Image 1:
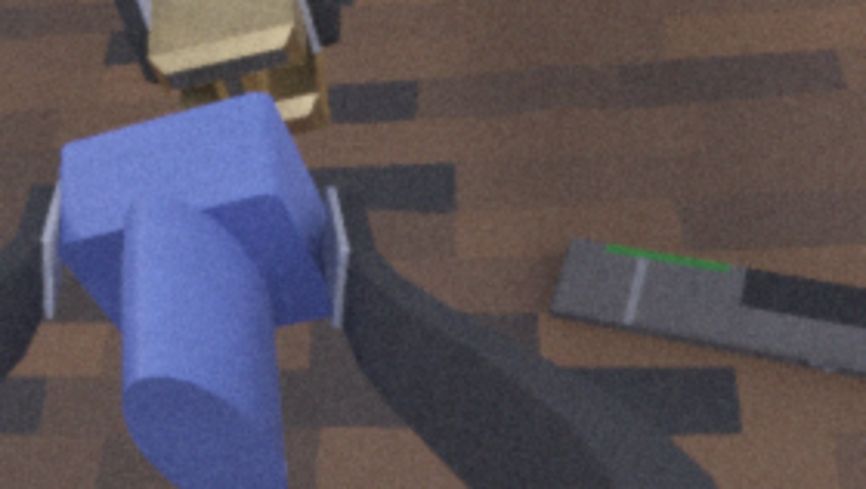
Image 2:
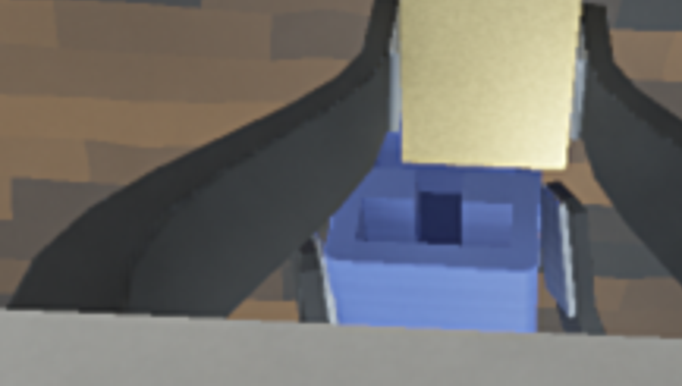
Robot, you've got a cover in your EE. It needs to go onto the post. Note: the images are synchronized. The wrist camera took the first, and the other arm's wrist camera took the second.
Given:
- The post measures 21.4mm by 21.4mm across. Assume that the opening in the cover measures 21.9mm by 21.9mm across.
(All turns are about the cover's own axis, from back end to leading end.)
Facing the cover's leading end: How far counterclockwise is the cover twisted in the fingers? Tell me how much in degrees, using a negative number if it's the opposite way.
-21
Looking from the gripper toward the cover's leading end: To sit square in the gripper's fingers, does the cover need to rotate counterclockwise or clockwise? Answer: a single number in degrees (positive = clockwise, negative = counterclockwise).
21
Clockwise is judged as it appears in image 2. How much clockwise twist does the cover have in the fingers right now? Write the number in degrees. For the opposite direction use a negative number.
21
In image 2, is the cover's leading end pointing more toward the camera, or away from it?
toward
